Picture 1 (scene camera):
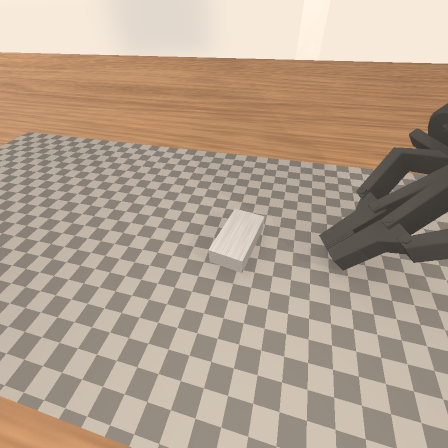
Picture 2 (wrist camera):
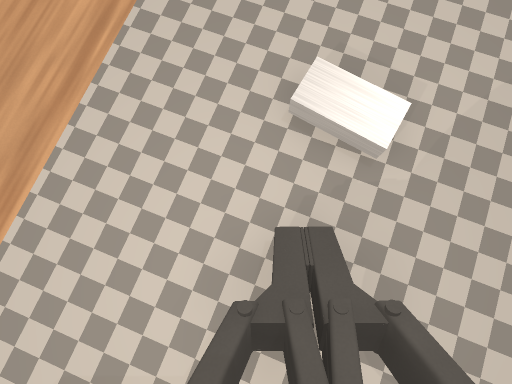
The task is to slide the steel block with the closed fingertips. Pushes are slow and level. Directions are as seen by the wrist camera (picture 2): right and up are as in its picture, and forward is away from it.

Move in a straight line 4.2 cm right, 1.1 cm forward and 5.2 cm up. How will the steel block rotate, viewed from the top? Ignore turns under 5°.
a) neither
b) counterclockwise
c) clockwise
b
